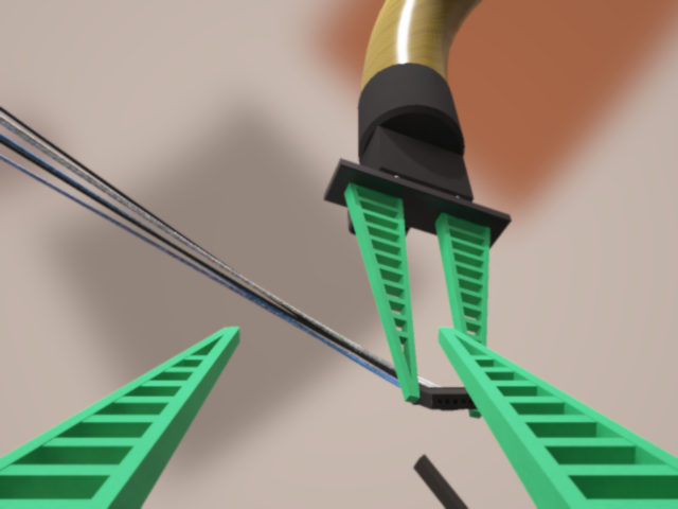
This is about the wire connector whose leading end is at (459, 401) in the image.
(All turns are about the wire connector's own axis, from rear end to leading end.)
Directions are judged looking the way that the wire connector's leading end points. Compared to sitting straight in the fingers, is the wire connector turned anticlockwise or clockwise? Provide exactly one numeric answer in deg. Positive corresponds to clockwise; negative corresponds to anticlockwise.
13

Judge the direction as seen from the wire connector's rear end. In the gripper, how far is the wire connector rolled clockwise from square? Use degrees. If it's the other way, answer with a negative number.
13

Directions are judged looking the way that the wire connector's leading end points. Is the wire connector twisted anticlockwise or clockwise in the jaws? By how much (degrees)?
13° clockwise

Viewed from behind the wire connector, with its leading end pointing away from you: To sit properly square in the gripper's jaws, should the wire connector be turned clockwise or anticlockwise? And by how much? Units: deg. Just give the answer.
13° anticlockwise
